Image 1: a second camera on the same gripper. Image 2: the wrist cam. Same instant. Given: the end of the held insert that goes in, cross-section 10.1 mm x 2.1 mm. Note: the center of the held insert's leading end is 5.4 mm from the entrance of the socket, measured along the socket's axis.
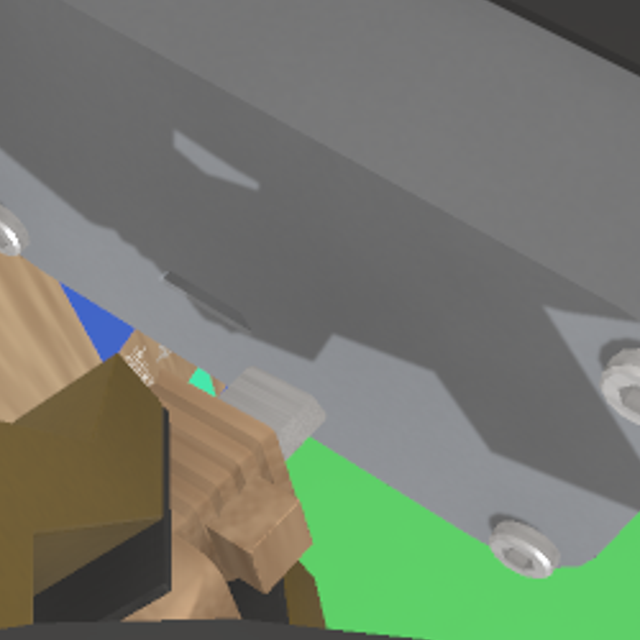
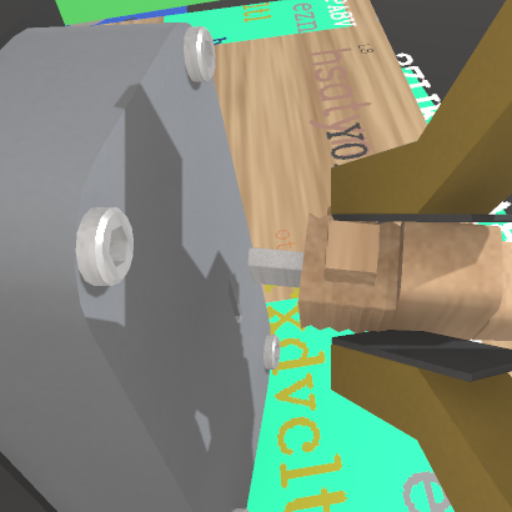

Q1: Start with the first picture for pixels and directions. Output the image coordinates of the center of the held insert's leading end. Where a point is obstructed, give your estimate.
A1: (284, 387)
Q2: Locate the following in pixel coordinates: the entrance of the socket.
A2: (205, 300)
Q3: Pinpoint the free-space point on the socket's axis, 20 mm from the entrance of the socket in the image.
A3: (81, 453)
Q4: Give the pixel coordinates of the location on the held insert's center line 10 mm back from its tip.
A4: (210, 461)
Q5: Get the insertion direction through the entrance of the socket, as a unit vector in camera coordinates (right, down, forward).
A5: [0.58, -0.75, 0.33]
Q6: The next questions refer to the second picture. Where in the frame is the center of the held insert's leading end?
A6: (251, 267)
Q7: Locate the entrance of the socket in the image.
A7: (235, 301)
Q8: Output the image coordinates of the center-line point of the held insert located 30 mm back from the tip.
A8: (470, 289)
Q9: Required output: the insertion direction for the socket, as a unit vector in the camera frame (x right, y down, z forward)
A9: [-0.99, 0.00, 0.12]
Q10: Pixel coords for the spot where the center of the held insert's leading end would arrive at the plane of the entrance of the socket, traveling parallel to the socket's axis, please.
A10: (213, 267)
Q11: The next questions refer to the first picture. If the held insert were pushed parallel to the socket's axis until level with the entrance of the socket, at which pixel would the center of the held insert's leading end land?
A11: (316, 344)
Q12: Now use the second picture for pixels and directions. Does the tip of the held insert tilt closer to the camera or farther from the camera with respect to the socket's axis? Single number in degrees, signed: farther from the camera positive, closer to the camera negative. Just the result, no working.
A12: -5
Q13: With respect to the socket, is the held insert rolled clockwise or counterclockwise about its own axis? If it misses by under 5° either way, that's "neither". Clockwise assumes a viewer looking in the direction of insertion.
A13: Counterclockwise
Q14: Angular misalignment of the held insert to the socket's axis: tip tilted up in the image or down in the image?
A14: Up
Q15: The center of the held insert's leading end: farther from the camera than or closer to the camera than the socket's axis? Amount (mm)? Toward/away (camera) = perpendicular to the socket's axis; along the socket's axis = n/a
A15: Closer, 11.8 mm
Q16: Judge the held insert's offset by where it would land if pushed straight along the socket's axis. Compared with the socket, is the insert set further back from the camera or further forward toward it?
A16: Further forward
